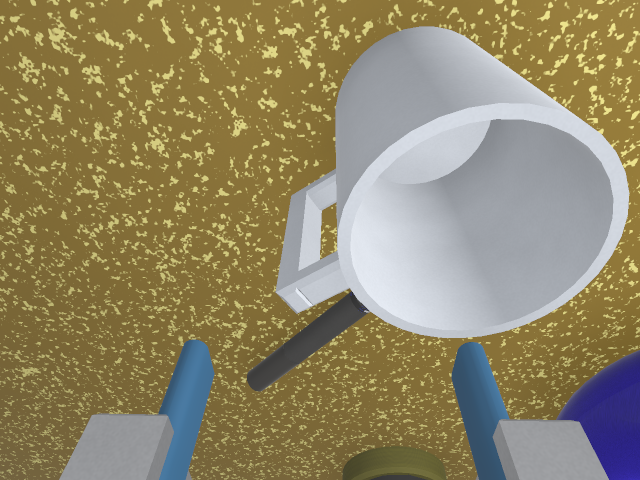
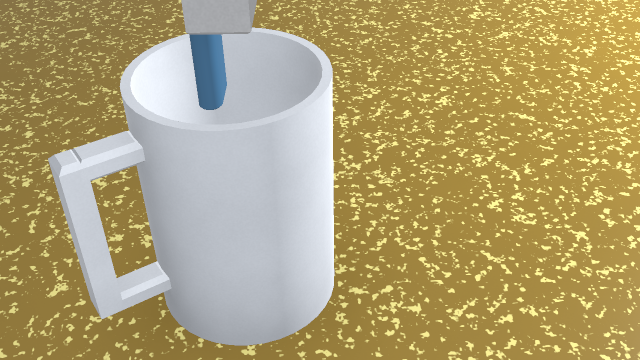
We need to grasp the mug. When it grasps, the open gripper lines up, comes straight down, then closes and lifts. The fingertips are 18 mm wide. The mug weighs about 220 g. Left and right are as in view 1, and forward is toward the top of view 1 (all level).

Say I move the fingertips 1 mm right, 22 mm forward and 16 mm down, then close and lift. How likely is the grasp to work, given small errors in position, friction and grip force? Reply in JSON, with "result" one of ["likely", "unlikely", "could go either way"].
{"result": "could go either way"}

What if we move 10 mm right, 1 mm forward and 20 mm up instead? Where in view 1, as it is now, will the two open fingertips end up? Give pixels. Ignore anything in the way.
[233, 421] and [516, 425]
